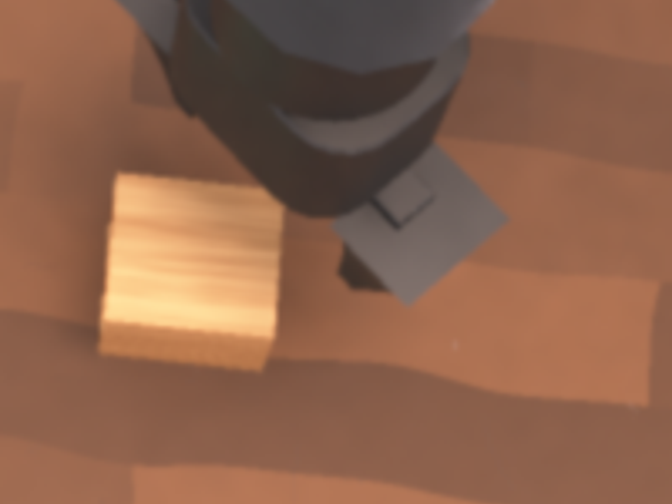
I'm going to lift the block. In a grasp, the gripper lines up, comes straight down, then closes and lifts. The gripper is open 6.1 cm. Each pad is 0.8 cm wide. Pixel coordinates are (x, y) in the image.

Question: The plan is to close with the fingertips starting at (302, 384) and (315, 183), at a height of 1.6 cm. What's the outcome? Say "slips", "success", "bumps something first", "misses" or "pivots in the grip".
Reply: misses
